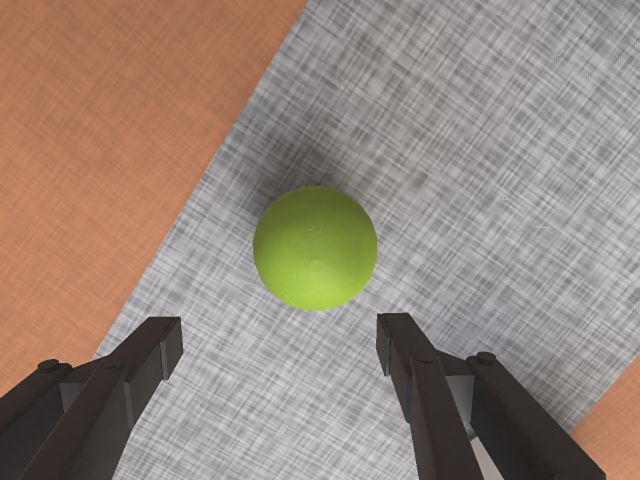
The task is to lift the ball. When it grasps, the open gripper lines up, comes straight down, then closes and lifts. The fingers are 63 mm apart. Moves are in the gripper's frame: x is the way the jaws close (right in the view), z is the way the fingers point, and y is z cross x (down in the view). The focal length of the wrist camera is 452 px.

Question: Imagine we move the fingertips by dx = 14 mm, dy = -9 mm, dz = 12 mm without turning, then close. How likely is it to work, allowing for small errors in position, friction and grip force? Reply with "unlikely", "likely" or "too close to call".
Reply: unlikely

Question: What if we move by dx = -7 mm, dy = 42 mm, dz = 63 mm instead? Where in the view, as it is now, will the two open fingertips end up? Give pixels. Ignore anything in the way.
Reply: [209, 357] and [340, 354]

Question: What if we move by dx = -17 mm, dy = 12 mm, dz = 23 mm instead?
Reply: [154, 338] and [321, 335]
